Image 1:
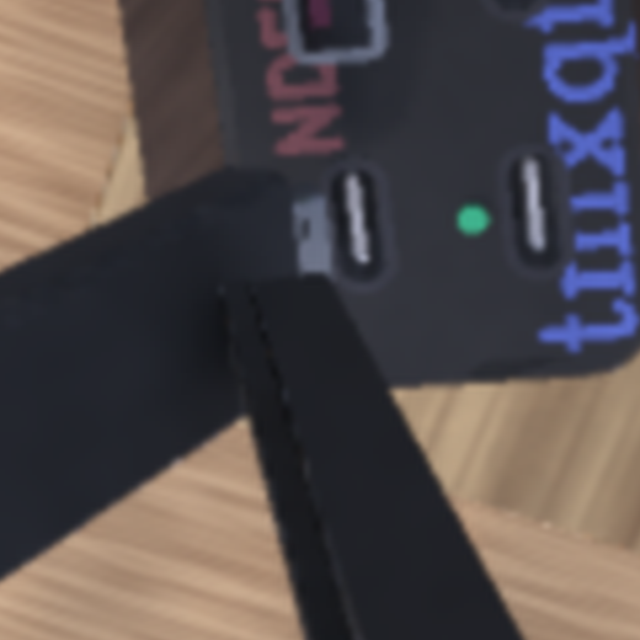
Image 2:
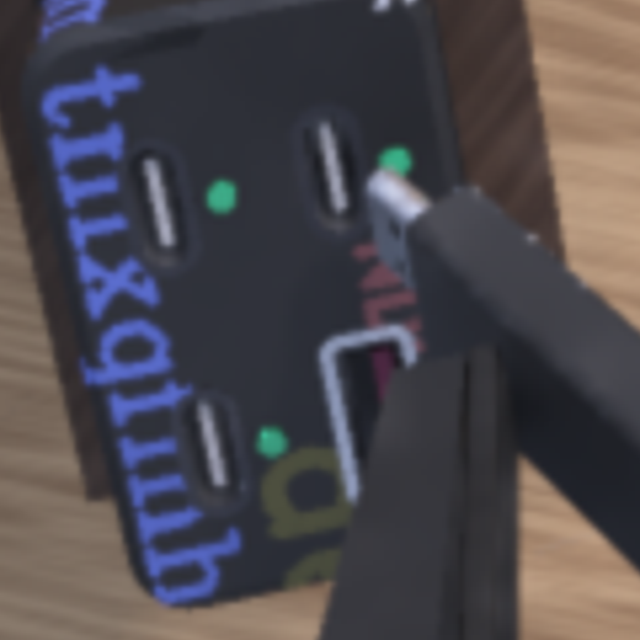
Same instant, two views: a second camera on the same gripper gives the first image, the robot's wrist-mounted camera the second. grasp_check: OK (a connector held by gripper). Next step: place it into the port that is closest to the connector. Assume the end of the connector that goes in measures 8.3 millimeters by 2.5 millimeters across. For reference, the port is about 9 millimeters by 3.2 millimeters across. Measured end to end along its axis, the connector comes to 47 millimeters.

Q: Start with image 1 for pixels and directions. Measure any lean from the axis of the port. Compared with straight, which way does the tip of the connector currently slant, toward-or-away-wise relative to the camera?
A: Away from the camera
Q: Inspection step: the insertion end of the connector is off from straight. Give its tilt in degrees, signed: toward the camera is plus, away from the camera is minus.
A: -18°
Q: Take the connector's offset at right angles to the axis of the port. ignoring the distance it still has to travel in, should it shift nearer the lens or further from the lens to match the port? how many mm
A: further from the lens, 2 mm
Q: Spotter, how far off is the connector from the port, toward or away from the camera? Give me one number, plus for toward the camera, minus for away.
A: +2 mm
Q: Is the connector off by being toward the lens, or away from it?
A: Toward the lens, 2 mm.
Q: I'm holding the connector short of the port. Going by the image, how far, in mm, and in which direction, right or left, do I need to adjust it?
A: 3 mm, right
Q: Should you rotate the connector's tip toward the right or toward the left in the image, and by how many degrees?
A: Toward the left, 30°
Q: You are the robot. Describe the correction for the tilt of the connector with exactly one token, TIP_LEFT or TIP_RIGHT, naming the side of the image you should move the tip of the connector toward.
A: TIP_LEFT
